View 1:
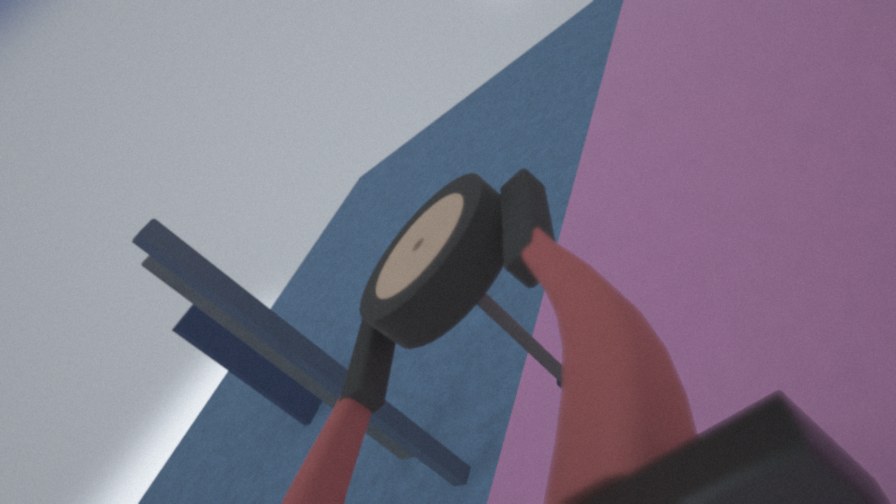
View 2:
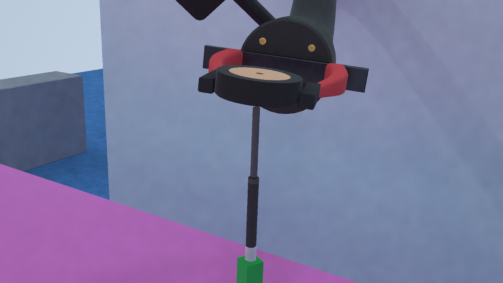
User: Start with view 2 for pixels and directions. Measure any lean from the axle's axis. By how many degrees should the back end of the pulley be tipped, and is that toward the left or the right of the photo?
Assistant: 5°, toward the left.
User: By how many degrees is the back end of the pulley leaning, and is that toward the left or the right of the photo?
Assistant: 5°, toward the right.
